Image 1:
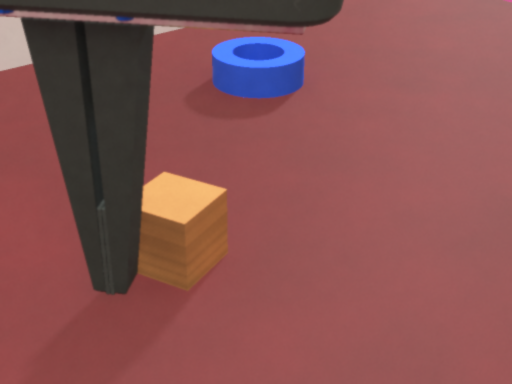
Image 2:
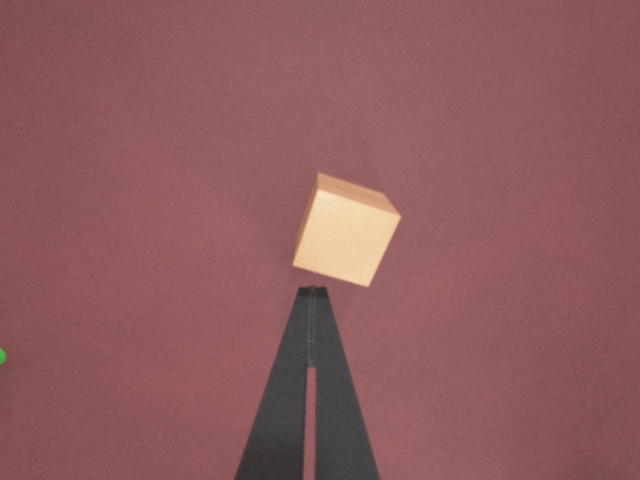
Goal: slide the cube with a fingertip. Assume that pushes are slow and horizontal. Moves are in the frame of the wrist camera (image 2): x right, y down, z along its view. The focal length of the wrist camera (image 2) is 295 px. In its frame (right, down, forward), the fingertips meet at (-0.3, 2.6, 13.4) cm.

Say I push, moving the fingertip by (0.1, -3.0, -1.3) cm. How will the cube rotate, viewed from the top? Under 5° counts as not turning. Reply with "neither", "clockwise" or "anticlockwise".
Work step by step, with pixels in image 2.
The push goes from (312, 296) to (314, 229).
In image 2, it goes mostly up.
The center of mass is at (341, 226).
The push's line passes left of the center of mass.
Pushing up, left of the center of mass, turns it clockwise.
Answer: clockwise

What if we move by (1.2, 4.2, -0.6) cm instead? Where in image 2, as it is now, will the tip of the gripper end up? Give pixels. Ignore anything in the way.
(341, 396)

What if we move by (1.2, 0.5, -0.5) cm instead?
(339, 309)
